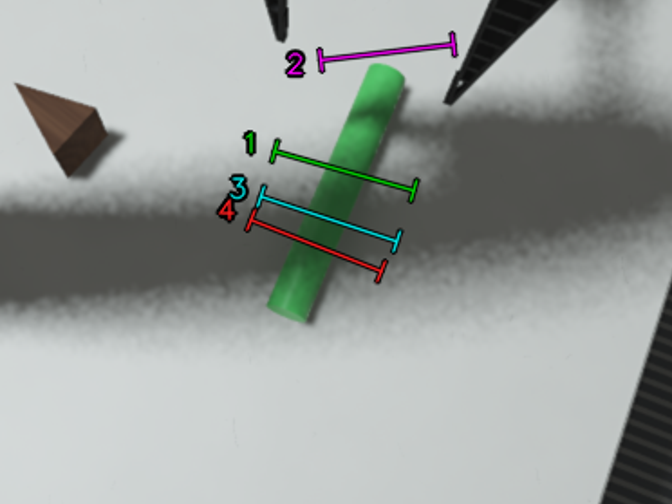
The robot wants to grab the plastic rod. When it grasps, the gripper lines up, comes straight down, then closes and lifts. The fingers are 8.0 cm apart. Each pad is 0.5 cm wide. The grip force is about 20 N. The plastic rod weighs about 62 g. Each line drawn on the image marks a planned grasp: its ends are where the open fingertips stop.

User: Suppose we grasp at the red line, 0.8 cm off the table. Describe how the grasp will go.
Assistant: It's held firmly, and lifts cleanly.
